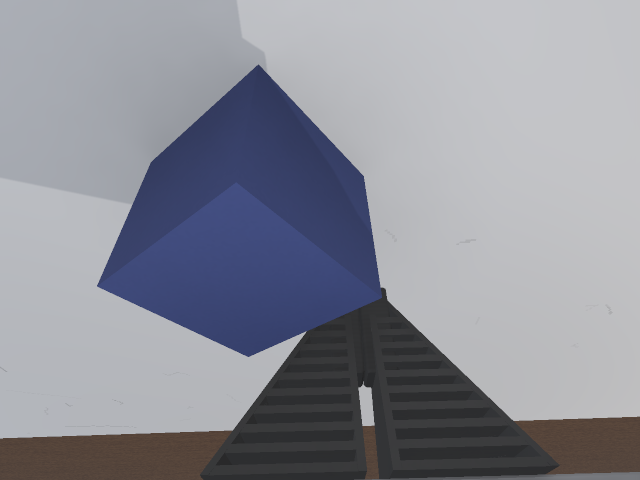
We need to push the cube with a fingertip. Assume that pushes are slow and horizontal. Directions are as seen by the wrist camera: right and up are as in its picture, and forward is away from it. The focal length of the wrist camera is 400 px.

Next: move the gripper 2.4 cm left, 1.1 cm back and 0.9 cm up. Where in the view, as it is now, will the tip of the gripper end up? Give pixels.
(260, 264)

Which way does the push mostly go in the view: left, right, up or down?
left

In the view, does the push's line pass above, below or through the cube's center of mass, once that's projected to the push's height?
Below it

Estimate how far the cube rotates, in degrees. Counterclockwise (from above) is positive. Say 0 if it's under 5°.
-39

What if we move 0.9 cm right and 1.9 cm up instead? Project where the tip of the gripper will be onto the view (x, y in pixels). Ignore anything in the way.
(388, 226)

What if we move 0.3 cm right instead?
(367, 297)
